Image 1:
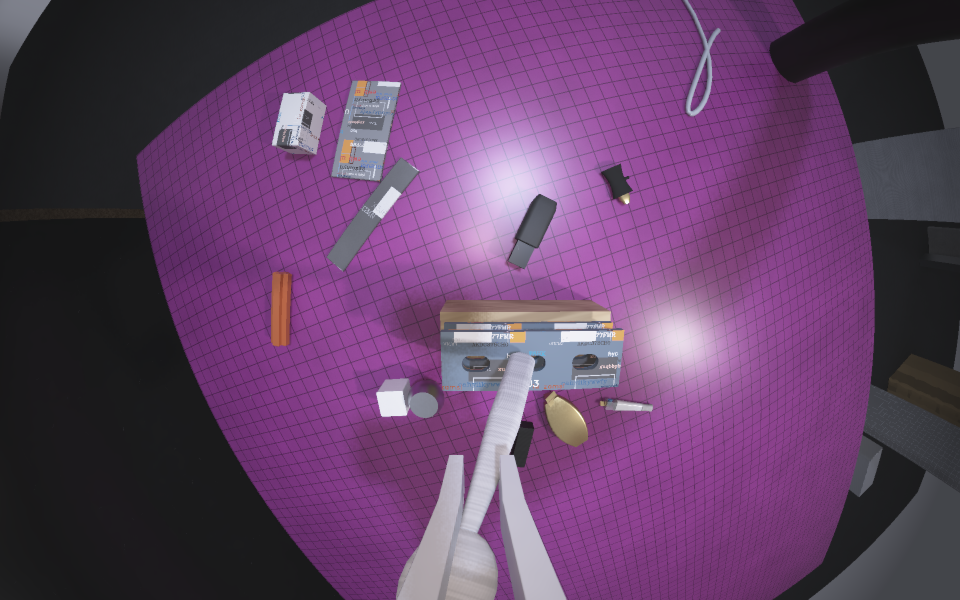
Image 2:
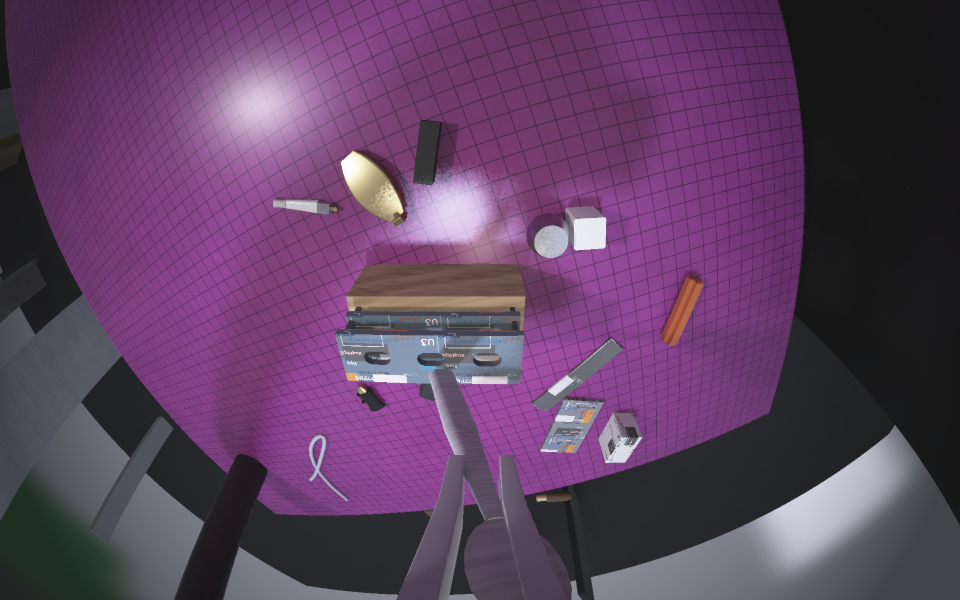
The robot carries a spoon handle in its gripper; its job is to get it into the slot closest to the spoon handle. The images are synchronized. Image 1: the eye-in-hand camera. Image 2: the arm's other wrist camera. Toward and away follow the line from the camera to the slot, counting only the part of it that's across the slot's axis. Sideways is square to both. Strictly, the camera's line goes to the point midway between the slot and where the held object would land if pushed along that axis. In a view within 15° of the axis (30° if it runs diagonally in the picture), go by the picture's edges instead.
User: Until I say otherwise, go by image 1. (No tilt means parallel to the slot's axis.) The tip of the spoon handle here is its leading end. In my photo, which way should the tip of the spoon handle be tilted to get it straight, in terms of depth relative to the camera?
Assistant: Away from the camera
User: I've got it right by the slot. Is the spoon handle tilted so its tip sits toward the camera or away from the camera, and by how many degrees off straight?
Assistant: Tip toward the camera, 9°
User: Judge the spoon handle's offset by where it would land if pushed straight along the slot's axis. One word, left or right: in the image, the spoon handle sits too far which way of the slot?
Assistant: left
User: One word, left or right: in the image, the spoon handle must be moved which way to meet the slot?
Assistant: right
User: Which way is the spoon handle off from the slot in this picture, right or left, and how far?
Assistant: Left, 3.0 mm
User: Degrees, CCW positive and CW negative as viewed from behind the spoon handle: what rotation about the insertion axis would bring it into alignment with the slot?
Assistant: 10°
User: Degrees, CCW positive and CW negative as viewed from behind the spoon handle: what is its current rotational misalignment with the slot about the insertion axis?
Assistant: -10°
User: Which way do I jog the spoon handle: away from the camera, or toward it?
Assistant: away
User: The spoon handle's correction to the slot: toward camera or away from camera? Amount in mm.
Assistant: Away from camera, 7.3 mm.
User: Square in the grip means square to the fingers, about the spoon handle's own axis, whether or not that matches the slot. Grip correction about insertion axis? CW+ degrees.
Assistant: -8°
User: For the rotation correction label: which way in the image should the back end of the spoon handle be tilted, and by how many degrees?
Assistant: Right, 19°
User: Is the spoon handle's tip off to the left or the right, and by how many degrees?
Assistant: The right, 19°
